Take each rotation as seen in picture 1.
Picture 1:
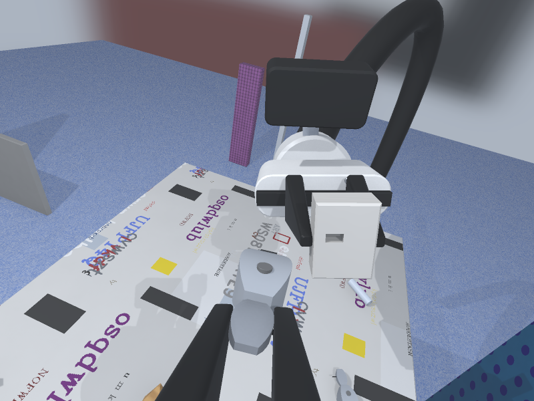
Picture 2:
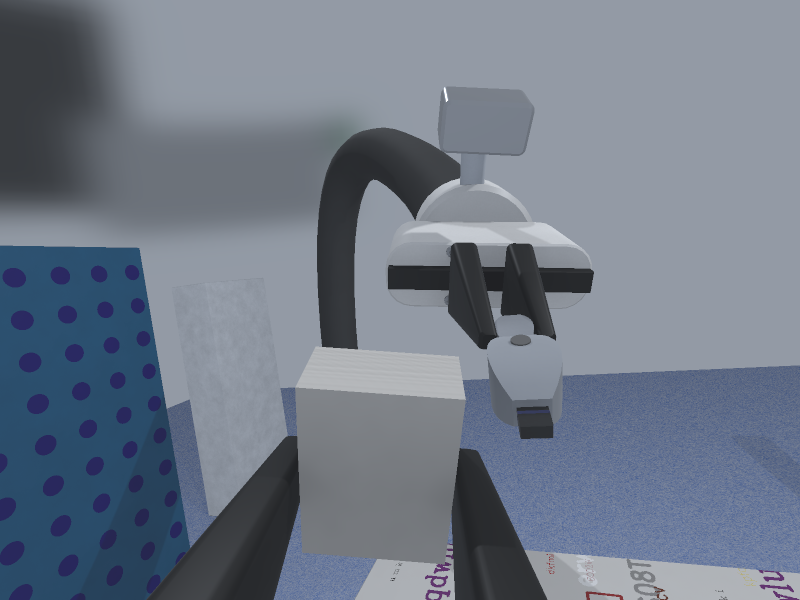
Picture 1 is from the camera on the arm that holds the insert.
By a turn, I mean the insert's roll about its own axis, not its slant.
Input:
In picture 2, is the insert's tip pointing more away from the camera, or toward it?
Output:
Toward
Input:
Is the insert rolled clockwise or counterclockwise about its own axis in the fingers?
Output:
Clockwise
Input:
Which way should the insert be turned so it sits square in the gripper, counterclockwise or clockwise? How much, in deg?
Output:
Counterclockwise, 9 degrees
